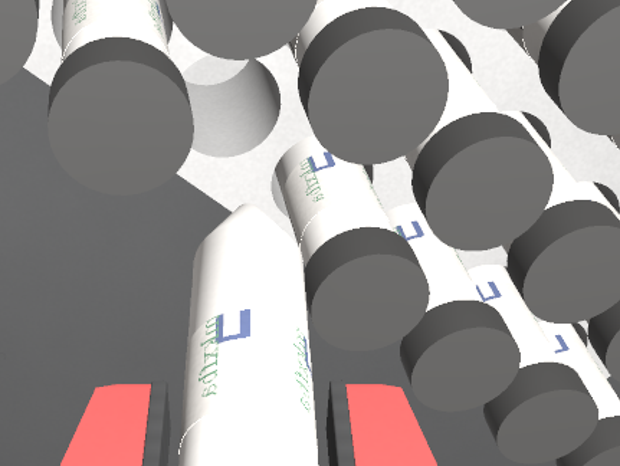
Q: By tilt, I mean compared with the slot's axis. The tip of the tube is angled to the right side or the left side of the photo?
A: It is angled to the right side.
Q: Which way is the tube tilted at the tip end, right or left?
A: Right
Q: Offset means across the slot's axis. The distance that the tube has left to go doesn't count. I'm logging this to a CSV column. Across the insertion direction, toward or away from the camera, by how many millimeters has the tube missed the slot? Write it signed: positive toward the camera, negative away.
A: -3.9
